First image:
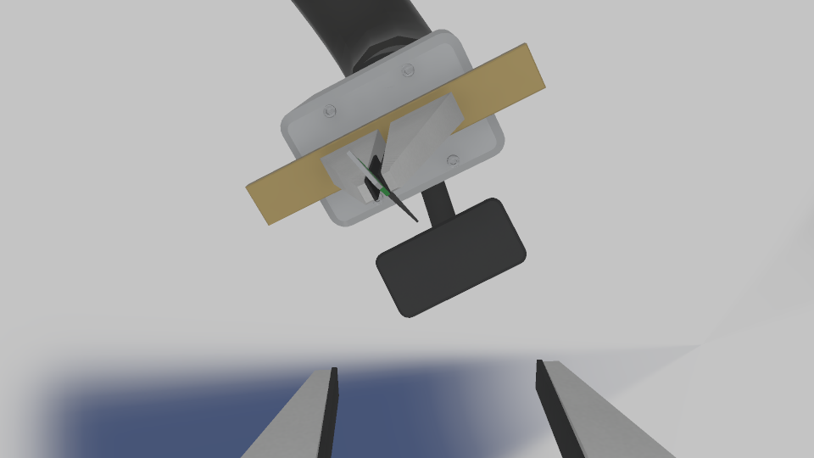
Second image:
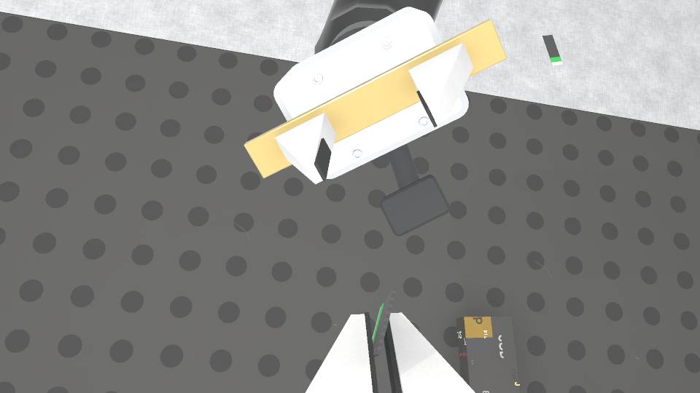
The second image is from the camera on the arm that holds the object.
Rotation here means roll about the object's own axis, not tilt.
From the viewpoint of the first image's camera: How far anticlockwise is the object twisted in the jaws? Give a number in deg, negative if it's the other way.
+18.2
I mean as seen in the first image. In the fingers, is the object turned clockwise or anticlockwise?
Anticlockwise
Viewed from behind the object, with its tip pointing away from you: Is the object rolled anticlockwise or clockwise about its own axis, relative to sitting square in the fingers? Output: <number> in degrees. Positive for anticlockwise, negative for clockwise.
-18.2
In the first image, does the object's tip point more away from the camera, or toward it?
Toward
